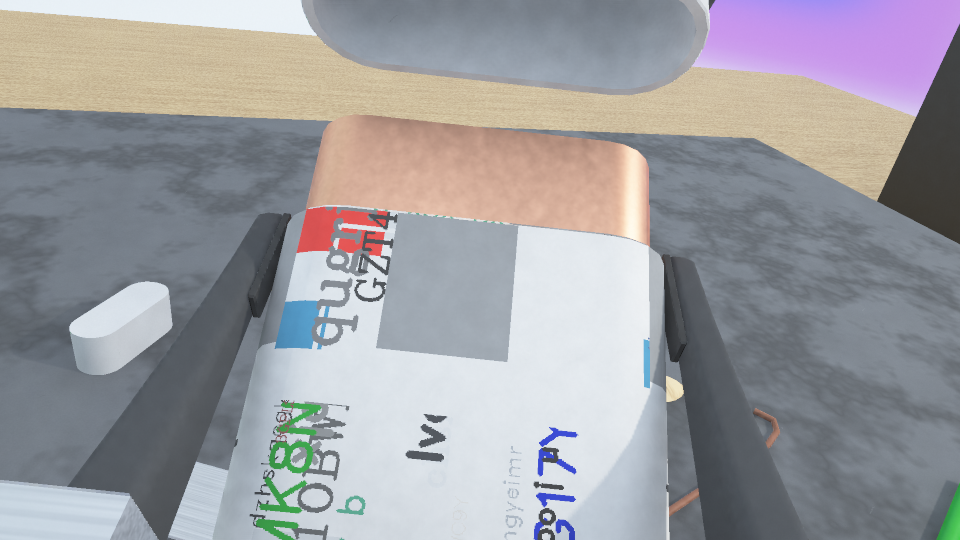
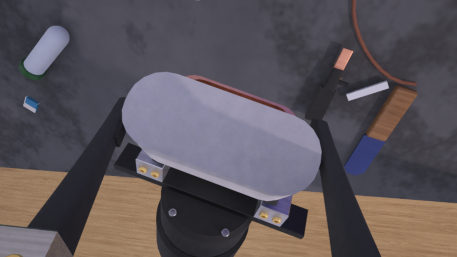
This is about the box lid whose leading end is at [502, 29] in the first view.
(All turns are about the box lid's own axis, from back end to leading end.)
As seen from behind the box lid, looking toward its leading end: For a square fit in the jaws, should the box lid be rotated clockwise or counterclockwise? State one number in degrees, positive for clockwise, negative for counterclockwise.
-14

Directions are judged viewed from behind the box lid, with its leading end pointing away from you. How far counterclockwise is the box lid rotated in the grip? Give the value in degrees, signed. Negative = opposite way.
-14

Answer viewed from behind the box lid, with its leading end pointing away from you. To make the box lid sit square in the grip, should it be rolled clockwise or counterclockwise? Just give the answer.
counterclockwise

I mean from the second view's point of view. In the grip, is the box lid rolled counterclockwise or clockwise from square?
clockwise
